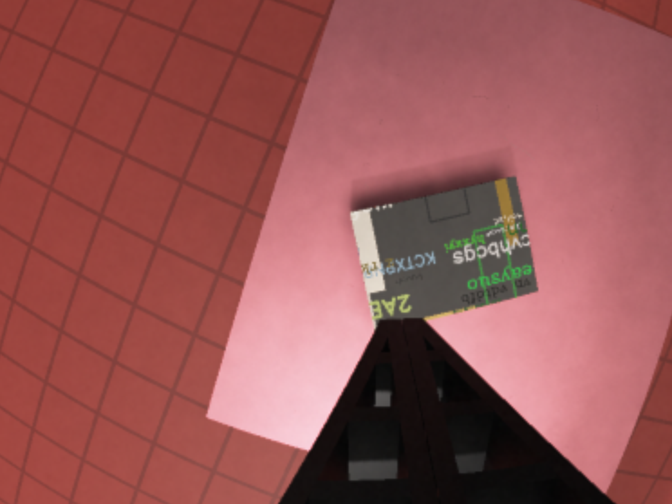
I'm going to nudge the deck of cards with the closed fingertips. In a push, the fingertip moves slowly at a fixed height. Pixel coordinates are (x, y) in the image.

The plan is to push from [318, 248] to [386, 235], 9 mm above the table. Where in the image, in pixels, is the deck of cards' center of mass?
[444, 252]

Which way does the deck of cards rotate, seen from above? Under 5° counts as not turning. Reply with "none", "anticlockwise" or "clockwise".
clockwise
